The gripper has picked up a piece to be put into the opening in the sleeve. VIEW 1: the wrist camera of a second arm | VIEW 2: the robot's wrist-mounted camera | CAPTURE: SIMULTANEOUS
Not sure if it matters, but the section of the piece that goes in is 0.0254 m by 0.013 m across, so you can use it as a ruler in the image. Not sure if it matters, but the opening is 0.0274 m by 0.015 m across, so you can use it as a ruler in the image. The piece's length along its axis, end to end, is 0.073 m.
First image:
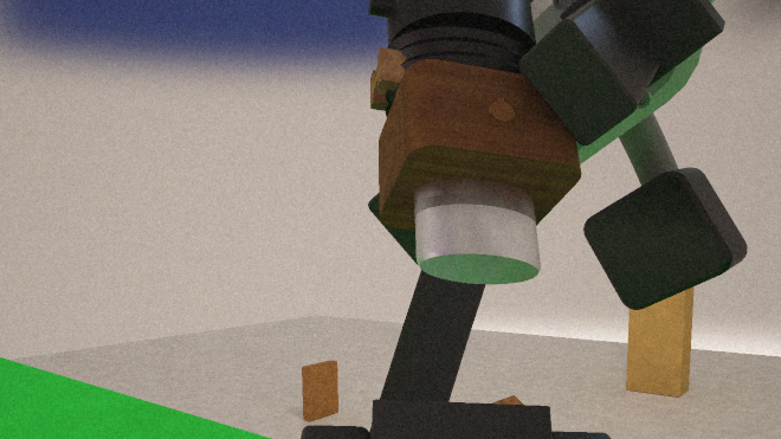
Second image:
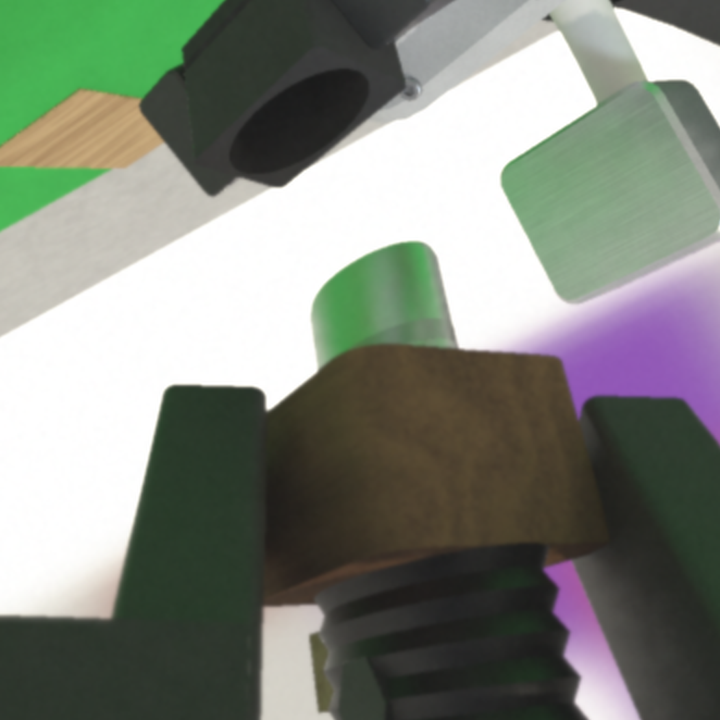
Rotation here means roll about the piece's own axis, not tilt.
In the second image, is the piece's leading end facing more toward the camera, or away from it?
Away
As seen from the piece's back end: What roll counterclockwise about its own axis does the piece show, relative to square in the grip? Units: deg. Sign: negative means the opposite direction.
-24
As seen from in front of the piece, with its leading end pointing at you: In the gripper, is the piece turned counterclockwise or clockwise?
Counterclockwise
